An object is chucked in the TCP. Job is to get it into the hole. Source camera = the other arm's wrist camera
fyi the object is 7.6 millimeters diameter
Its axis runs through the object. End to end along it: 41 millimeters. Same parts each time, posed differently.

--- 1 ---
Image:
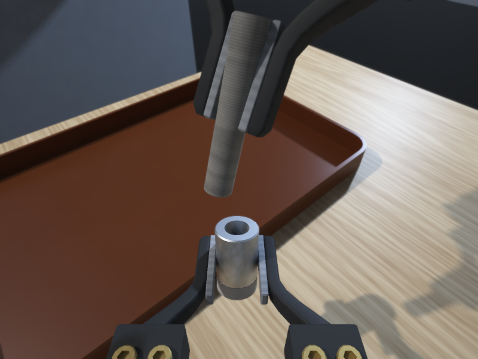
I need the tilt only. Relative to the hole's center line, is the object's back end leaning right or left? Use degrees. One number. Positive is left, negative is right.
-11

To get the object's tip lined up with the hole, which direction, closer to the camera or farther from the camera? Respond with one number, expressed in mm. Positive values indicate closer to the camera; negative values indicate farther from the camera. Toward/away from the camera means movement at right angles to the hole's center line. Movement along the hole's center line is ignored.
-8

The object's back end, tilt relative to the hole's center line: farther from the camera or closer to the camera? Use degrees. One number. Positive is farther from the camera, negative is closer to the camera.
-2

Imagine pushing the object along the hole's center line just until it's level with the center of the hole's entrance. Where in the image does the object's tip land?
[219, 244]

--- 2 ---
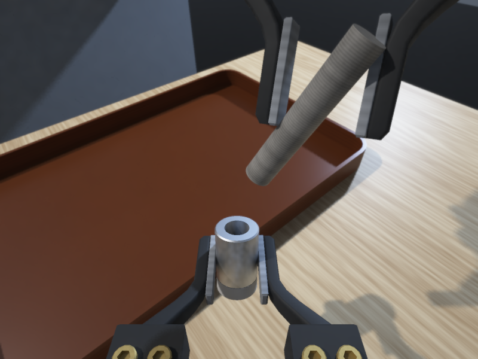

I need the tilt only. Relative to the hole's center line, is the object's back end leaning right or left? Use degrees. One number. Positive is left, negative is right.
-28

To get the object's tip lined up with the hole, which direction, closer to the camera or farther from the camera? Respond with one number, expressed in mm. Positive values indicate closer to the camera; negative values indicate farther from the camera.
-4

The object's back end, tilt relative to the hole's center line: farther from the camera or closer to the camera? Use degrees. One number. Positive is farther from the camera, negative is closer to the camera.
-20

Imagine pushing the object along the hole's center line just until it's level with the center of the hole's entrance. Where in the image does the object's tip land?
[255, 235]

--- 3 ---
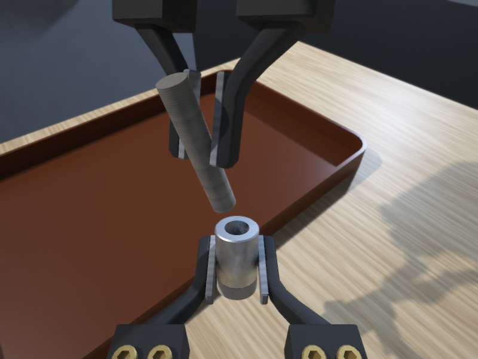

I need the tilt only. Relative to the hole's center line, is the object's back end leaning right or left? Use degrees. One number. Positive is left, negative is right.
+15

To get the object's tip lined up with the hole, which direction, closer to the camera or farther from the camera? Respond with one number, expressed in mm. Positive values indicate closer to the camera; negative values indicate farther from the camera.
+2

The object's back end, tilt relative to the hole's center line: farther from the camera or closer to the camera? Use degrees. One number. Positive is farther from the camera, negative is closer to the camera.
-15

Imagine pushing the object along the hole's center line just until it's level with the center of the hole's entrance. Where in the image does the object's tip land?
[224, 223]

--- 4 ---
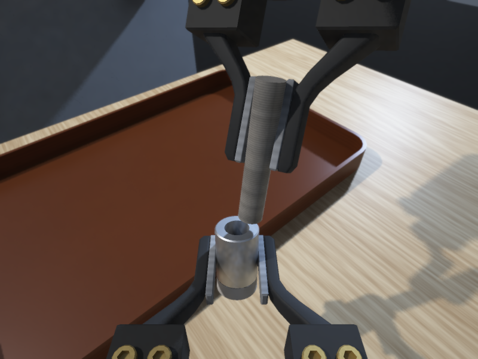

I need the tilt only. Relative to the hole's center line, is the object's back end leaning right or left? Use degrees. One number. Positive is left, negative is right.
-6

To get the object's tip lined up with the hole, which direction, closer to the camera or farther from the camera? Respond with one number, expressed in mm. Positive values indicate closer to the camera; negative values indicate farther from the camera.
0

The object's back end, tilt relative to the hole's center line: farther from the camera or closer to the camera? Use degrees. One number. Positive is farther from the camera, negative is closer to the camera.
-3

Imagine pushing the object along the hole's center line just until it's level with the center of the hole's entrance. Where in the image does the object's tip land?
[249, 228]

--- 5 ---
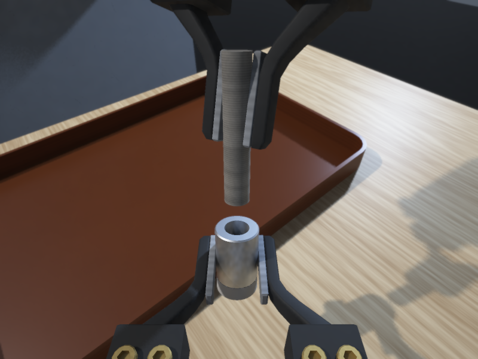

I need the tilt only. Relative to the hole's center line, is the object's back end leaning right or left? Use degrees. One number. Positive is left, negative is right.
0

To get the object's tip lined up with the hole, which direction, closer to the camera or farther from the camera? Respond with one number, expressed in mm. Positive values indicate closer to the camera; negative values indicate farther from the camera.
0

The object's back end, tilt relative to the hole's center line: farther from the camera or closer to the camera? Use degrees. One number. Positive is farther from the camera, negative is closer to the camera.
0

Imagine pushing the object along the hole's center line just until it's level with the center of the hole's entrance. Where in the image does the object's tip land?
[236, 227]
